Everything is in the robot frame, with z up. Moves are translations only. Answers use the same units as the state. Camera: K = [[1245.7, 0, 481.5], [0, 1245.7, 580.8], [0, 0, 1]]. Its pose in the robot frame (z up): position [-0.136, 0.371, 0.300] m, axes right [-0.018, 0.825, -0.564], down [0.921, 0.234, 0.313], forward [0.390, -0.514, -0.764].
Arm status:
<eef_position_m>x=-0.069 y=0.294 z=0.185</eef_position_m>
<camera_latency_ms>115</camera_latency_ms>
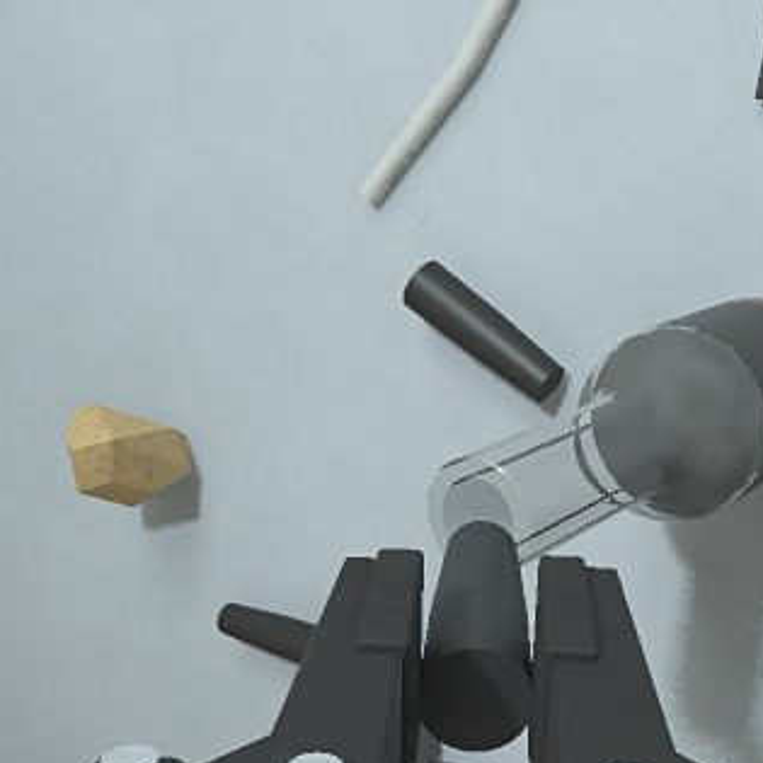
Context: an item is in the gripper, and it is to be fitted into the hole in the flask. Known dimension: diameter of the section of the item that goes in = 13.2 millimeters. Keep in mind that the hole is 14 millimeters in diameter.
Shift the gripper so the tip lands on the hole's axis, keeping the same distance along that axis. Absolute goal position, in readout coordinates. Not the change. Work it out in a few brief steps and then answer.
Now at x=-0.069 y=0.294 z=0.185
Move by x=0.000 y=-0.009 z=0.000
x: -0.069 + 0.000 = -0.069
y: 0.294 - 0.009 = 0.285
z: 0.185 + 0.000 = 0.185
=> x=-0.069 y=0.285 z=0.185

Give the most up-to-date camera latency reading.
115 ms
